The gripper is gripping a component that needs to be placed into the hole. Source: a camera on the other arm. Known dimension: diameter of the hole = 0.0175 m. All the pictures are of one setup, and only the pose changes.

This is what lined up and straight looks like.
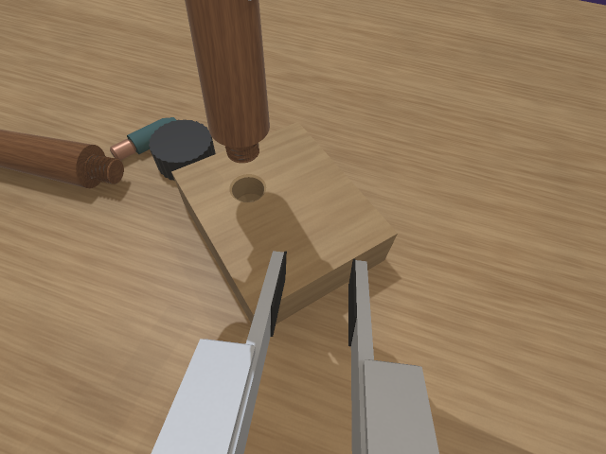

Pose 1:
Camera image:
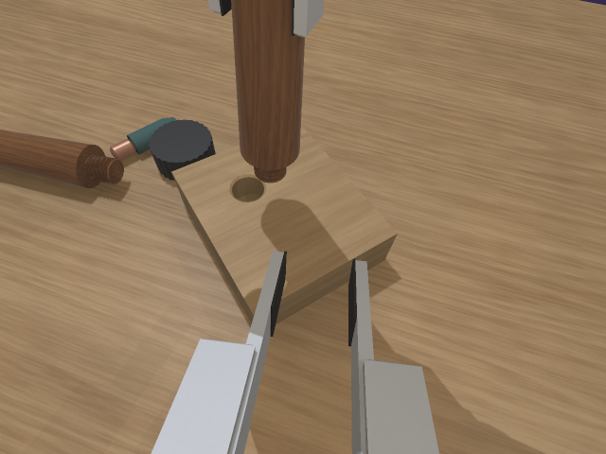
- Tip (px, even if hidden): (270, 171)
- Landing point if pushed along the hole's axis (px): (271, 198)
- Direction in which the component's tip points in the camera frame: [-0.07, 0.54, 0.84]

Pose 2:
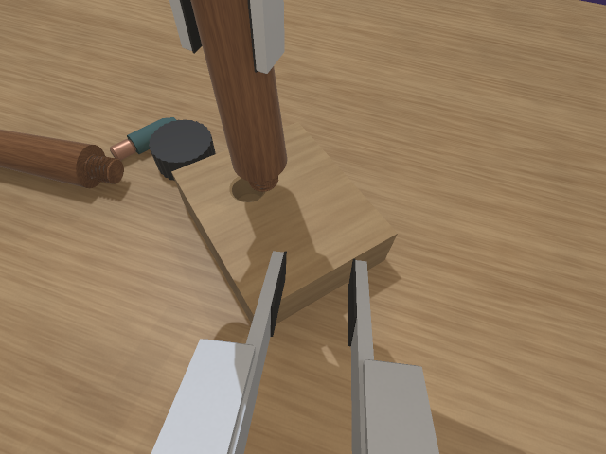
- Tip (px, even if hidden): (263, 180)
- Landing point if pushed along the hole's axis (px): (264, 189)
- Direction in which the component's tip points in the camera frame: [0.03, 0.50, 0.87]
